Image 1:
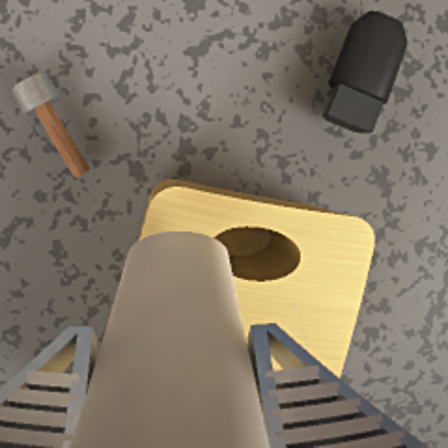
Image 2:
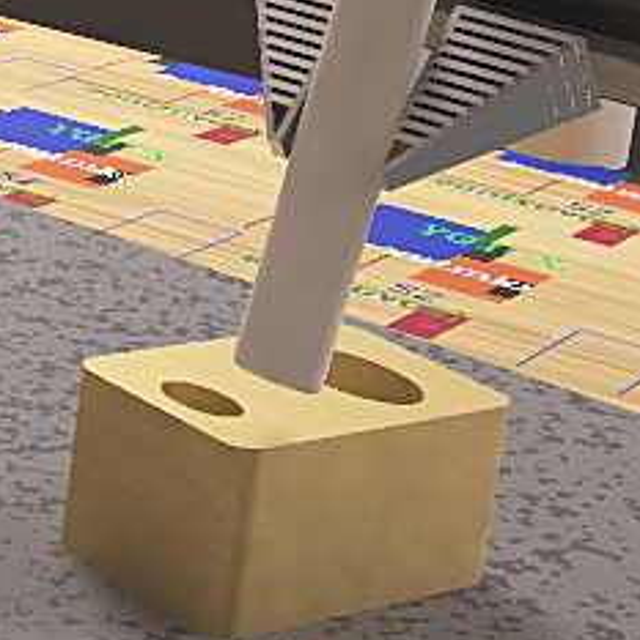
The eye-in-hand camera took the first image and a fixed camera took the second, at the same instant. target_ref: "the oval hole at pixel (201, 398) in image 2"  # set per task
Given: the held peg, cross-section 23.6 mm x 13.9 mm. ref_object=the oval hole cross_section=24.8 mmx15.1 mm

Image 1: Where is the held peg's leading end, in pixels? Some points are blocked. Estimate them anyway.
[178, 255]
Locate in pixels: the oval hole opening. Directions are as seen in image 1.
[255, 254]
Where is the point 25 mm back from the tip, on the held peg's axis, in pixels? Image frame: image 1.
[176, 297]
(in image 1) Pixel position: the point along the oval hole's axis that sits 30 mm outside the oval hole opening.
[278, 276]
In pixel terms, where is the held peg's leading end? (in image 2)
[275, 378]
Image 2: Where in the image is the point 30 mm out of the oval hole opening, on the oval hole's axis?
[218, 278]
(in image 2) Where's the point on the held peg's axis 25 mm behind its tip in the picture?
[305, 275]
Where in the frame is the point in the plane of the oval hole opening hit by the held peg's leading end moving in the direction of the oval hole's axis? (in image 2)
[268, 428]
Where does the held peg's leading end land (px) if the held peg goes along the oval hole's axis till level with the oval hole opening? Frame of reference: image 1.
[176, 247]
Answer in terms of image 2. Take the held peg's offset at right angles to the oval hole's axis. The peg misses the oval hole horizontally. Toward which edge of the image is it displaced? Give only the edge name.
right
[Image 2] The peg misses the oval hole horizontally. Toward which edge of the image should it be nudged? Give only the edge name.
left
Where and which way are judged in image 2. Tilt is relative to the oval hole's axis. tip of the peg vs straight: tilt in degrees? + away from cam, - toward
-8°
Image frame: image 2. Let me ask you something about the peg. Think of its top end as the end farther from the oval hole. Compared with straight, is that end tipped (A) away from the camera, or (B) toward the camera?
A
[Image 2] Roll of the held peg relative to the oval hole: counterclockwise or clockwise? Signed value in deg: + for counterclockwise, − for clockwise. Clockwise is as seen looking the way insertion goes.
15
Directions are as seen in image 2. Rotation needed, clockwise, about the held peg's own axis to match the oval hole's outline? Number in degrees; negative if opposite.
15
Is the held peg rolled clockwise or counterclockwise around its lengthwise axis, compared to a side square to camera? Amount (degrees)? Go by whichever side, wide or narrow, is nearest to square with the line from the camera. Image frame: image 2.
Clockwise, 28 deg
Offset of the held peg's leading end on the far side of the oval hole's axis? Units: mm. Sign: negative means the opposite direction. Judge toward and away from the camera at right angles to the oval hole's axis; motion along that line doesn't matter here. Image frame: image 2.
-12.9
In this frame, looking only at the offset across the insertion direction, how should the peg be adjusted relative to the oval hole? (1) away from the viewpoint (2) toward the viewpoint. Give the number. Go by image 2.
1
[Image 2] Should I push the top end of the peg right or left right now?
Left
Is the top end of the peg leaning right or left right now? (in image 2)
Right
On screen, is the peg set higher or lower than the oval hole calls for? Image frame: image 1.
higher
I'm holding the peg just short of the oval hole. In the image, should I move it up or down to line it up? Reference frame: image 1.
down
